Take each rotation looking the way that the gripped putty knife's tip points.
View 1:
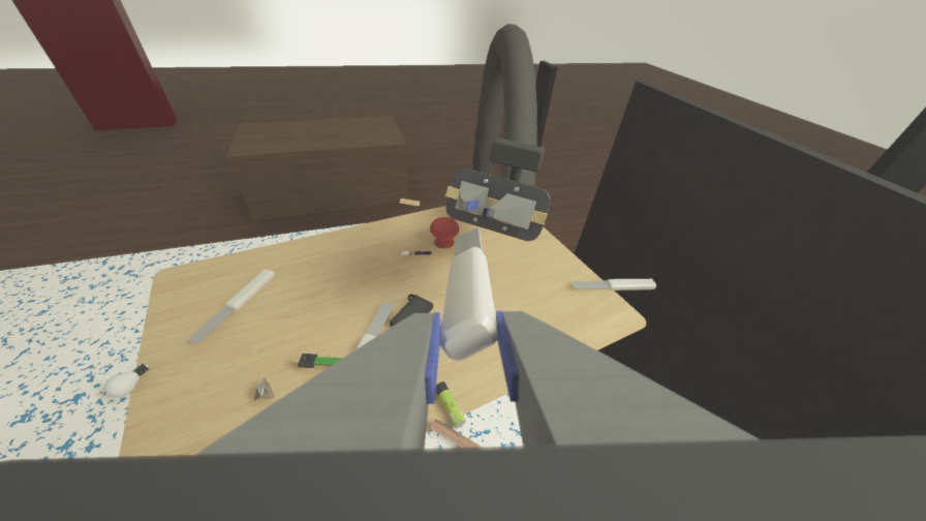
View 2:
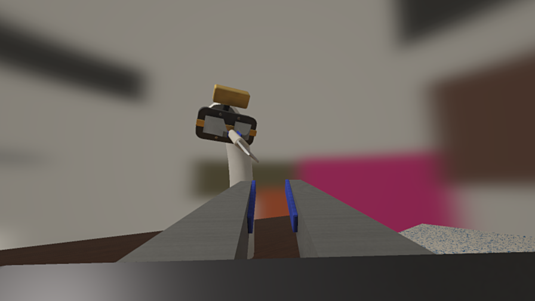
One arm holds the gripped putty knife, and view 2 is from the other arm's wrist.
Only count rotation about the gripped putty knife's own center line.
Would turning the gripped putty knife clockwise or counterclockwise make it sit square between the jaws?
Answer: Clockwise
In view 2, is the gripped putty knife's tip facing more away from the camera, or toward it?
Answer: Toward
